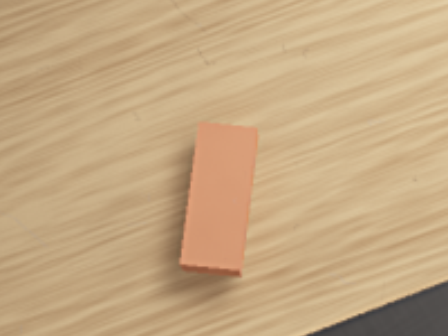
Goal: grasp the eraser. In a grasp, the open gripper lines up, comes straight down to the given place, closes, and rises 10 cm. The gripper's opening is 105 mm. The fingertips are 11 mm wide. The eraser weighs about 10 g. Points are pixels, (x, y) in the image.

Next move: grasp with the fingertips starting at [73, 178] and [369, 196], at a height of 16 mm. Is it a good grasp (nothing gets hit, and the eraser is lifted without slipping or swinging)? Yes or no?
No
